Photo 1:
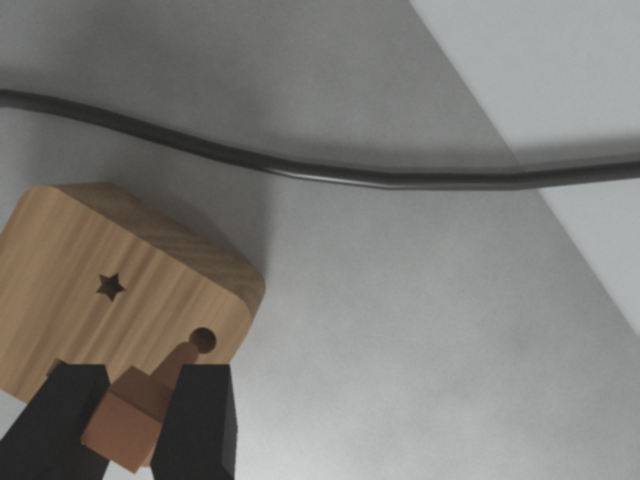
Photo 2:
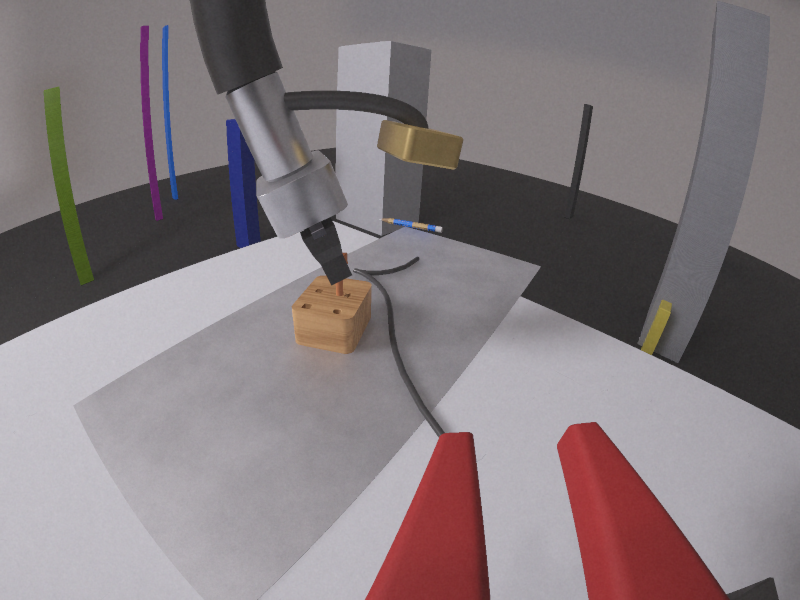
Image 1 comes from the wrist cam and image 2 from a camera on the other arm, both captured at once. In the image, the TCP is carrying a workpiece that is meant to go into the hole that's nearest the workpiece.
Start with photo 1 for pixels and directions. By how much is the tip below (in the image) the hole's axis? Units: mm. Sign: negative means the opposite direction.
-2.7
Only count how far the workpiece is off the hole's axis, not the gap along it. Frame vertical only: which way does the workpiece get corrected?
Toward the bottom
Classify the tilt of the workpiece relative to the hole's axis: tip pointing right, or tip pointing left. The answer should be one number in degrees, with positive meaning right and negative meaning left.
3
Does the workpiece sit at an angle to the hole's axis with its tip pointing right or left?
right
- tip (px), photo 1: [186, 353]
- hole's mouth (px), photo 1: [202, 340]
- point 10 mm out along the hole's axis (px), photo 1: [194, 353]
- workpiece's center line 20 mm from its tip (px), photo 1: [158, 388]
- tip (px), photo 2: [339, 294]
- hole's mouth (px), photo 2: [337, 311]
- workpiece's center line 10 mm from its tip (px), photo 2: [339, 284]
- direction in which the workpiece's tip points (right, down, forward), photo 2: [-0.04, 0.88, 0.47]
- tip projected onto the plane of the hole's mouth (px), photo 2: [340, 311]
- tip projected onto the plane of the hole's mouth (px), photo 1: [202, 331]
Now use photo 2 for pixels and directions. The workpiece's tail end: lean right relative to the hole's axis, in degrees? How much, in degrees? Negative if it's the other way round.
-1
